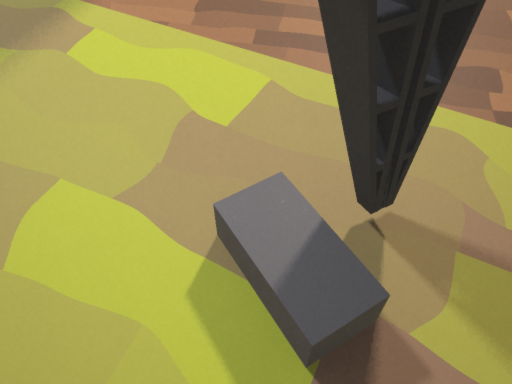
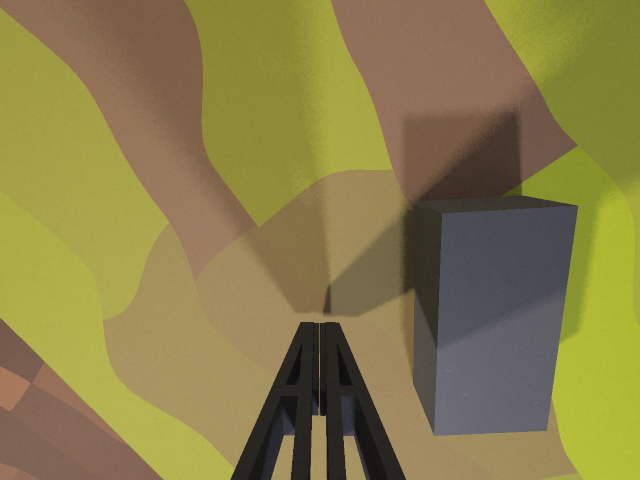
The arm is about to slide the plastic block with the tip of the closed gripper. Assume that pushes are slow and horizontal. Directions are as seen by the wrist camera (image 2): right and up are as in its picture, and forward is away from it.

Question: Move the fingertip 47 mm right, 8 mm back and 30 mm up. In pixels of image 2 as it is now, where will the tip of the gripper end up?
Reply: (484, 235)

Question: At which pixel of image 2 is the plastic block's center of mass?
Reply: (479, 312)

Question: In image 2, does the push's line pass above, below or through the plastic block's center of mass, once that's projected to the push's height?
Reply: Above it

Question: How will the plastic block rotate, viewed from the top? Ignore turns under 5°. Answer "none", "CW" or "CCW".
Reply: CW

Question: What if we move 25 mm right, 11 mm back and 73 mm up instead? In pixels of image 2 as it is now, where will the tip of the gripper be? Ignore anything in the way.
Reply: (411, 79)
